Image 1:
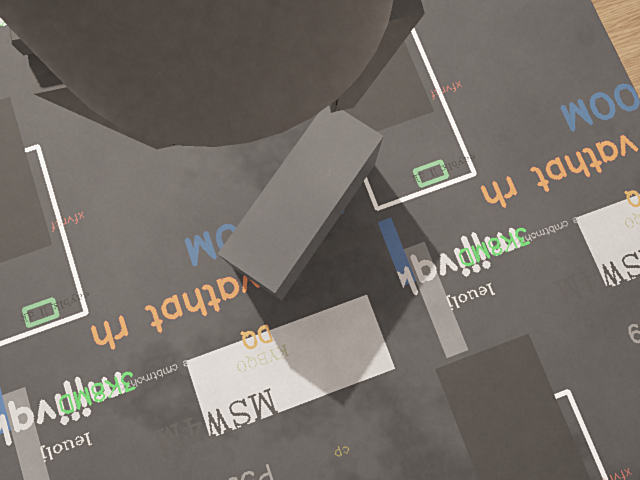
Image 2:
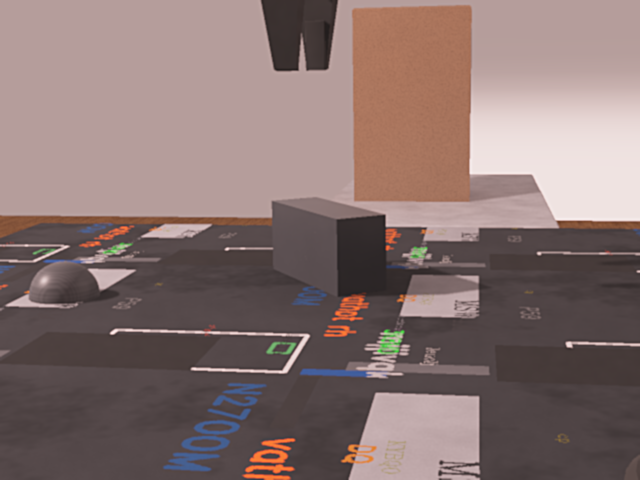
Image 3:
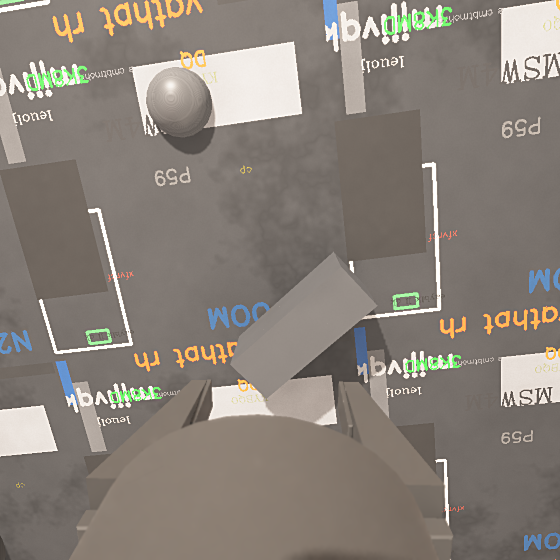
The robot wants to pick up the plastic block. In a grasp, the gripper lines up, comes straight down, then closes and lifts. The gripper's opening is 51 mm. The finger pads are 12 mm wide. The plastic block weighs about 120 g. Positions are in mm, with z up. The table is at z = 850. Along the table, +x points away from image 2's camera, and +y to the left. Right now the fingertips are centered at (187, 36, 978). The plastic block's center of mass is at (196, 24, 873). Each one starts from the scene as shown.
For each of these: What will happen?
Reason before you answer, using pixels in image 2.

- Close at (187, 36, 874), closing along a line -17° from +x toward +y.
Open fingertips: (292, 252) and (318, 237)
Their height above the table: 24 mm
Way in: a finger hits the plastic block at (327, 204).
Answer: A finger hits the plastic block on the way in.

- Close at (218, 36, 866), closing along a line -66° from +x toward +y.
Open fingertips: (270, 251) and (343, 244)
Their height above the table: 16 mm
Way in: clear.
The fingers overlap it by 30 mm from their tips.
Width at the pads: 32 mm
Once gripped, the pads press on it head-on.
Weight: about 120 g
Center of mass: (326, 243), 25 mm horizontally from the middle of where it's gripped
The pads can hold that.
Answer: It's held firmly, and lifts cleanly.
